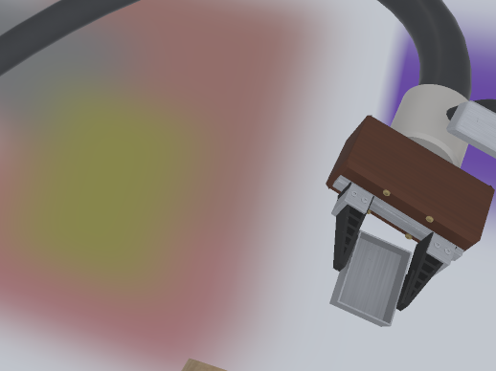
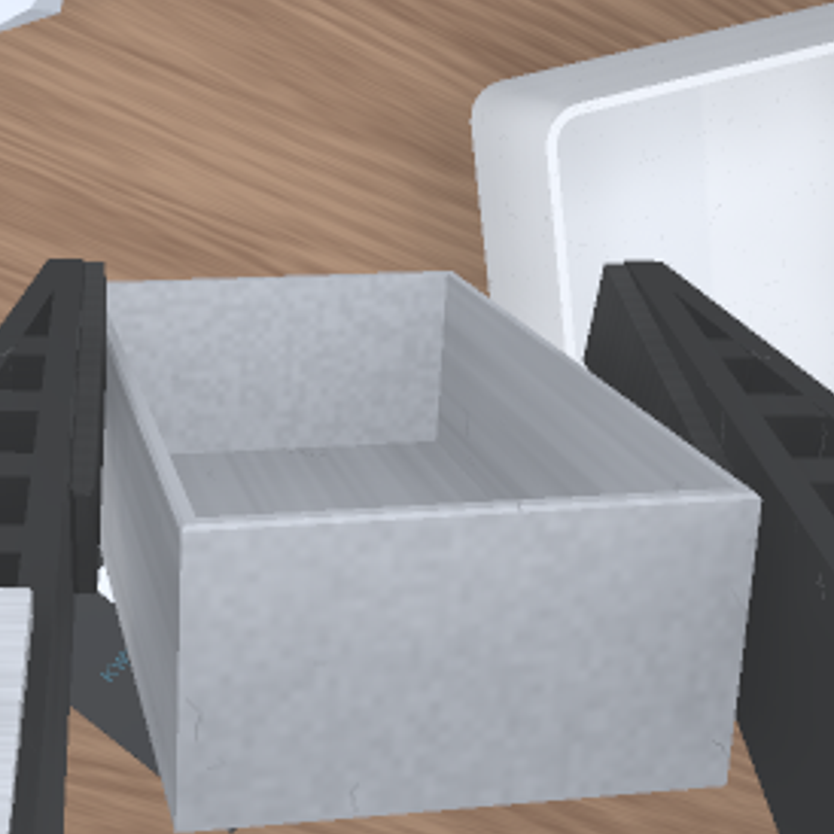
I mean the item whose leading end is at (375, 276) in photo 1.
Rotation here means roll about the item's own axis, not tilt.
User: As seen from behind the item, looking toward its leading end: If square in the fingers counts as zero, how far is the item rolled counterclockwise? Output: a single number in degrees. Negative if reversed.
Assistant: -9
